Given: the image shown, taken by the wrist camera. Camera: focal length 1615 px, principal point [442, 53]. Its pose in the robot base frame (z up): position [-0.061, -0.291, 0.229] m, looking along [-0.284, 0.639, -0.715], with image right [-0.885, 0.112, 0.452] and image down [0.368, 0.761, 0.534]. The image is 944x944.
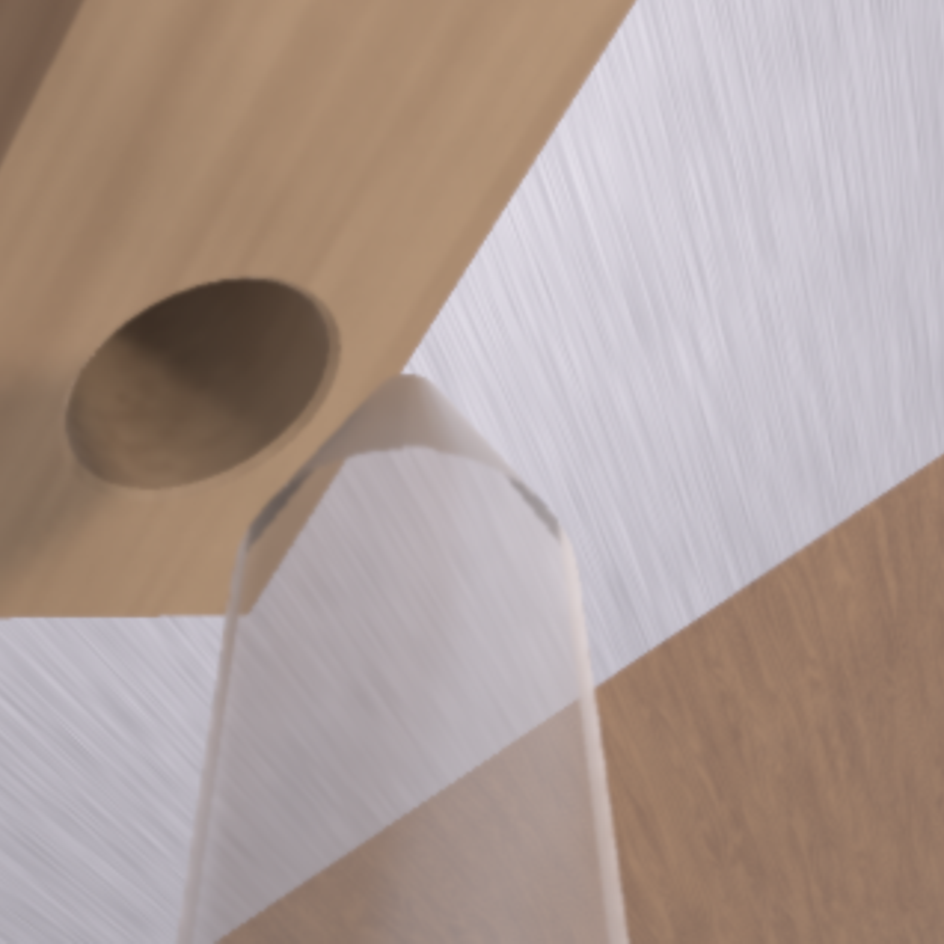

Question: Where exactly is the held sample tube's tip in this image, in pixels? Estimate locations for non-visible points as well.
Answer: [407, 404]
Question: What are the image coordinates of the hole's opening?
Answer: [205, 393]
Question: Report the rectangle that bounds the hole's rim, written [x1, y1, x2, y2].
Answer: [68, 283, 331, 495]
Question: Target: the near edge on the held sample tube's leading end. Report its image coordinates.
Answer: [396, 375]
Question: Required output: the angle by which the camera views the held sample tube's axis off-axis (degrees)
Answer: 35.7
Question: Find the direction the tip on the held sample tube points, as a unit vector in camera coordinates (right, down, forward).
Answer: [-0.01, -0.40, 0.92]
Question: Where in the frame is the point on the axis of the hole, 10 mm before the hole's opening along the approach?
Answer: [240, 463]
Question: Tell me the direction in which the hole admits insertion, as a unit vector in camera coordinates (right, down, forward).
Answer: [-0.45, -0.53, 0.71]
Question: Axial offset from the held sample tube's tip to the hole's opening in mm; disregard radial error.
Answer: 17 mm
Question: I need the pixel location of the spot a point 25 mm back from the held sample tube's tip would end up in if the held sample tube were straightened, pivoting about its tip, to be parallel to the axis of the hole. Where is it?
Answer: [537, 611]
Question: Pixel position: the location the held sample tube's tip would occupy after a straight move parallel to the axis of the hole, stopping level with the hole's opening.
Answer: [333, 288]
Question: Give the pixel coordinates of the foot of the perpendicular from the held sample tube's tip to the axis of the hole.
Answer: [268, 517]
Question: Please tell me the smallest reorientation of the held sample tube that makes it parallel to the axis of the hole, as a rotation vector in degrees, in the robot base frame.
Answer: [-17, -24, 0]
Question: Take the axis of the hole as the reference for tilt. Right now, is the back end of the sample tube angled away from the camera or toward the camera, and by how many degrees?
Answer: Toward the camera, 21.3 degrees
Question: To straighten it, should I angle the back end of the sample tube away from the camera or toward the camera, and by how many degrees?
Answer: Away from the camera, 21.3 degrees
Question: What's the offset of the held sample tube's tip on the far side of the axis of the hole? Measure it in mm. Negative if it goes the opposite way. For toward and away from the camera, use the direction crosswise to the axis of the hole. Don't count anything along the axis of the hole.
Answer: -4
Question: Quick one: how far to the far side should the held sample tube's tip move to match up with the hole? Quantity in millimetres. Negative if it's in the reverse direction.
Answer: 4
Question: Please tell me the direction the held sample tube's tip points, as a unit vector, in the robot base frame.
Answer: [-0.39, 0.28, -0.87]
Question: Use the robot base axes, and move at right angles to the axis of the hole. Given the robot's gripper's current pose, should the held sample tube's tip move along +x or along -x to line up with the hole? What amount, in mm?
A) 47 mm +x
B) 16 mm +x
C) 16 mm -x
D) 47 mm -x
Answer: B
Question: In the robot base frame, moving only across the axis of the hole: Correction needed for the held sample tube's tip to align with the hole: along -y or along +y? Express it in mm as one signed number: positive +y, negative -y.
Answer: 6
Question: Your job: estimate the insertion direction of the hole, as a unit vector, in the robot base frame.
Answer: [0.00, 0.00, -1.00]
